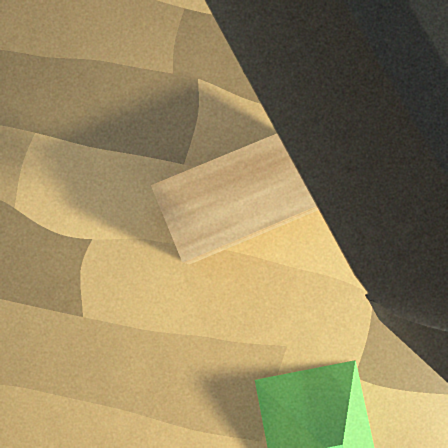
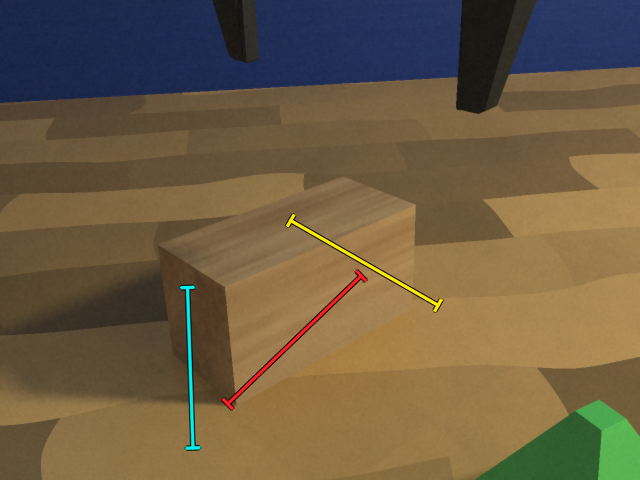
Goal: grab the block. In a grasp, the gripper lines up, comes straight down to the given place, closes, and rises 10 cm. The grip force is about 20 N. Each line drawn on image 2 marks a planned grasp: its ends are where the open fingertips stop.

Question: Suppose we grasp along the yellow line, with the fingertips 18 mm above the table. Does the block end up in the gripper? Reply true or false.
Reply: true
